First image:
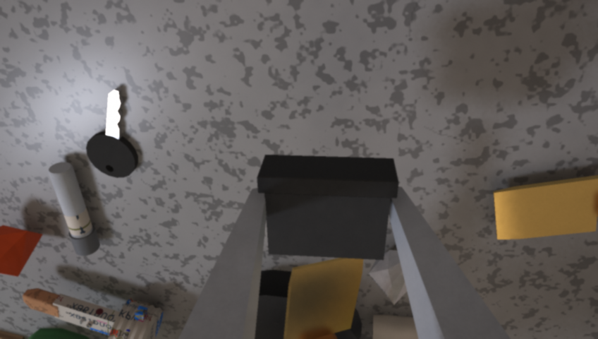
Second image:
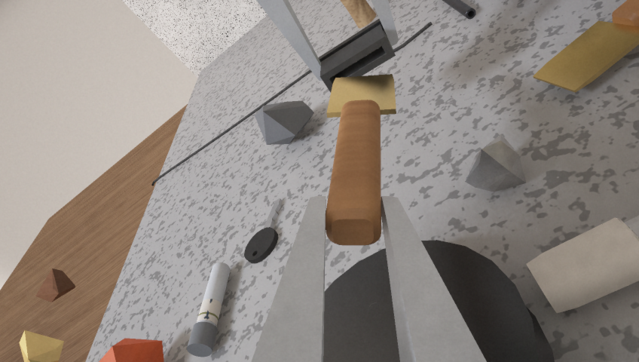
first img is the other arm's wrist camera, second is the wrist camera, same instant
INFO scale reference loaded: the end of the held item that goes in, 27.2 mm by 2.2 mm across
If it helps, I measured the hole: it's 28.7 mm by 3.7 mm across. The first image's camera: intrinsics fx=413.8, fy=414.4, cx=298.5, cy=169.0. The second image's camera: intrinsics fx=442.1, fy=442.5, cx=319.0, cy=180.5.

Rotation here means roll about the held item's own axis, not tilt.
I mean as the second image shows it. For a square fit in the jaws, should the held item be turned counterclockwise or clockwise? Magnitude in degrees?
6° clockwise

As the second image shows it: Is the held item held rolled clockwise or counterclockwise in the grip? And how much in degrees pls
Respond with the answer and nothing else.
6° counterclockwise

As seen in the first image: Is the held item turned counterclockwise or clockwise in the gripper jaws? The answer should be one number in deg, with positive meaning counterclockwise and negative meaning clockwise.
-6

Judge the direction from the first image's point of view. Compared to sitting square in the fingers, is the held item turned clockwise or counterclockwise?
clockwise
